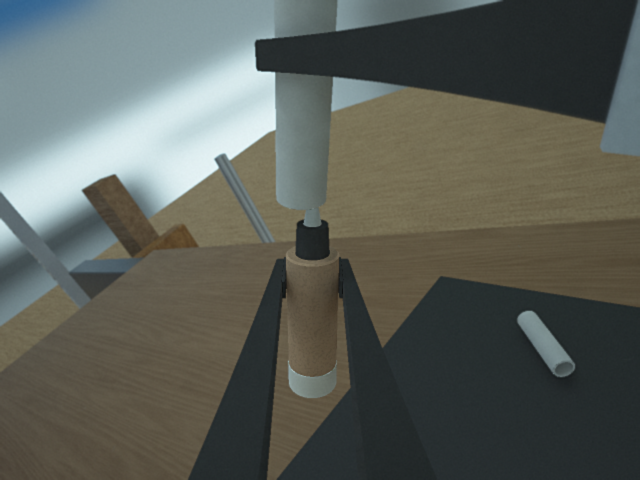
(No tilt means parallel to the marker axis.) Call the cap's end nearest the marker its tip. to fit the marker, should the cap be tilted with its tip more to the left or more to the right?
right

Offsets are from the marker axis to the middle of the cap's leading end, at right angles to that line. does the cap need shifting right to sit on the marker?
yes

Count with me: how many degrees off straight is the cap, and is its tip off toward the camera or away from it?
9 degrees, away from the camera.
